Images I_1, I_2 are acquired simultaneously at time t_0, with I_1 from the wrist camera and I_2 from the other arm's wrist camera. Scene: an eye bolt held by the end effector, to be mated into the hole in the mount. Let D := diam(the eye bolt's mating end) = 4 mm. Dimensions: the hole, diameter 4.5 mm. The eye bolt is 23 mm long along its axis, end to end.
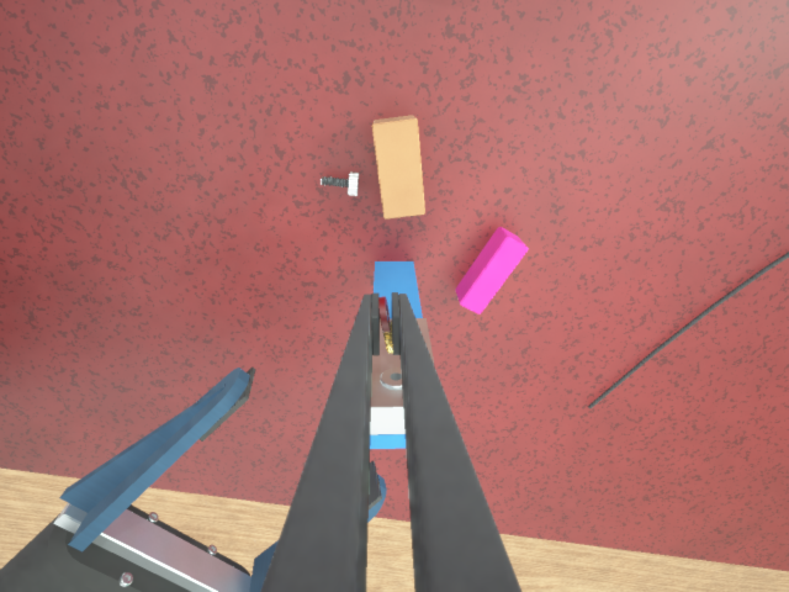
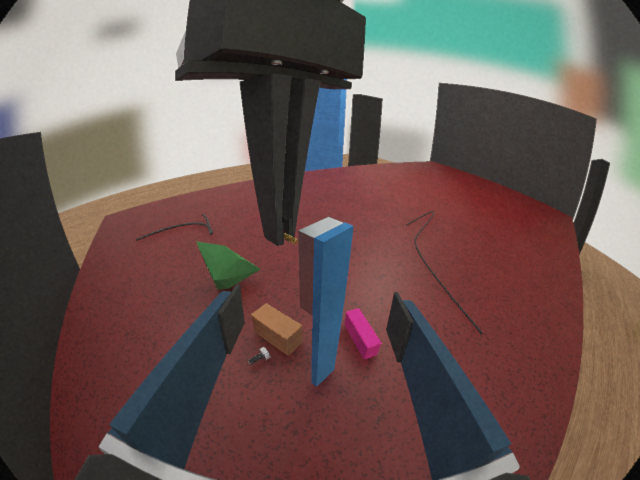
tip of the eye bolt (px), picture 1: [392, 350]
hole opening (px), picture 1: [396, 376]
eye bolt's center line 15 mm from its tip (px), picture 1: [385, 318]
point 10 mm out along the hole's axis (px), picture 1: [396, 354]
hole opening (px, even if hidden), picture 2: [309, 245]
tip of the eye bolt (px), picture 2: [296, 241]
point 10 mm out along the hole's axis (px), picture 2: [298, 239]
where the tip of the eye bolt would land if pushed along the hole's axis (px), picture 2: [308, 248]
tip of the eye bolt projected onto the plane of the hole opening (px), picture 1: [392, 374]
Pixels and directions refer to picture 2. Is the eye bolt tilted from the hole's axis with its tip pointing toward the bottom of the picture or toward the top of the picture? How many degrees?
down, 0.2°
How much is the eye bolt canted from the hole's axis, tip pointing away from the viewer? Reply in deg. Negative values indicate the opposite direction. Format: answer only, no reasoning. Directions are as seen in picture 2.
11.7
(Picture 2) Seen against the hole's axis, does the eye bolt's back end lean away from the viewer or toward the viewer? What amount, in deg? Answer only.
toward, 11.7°
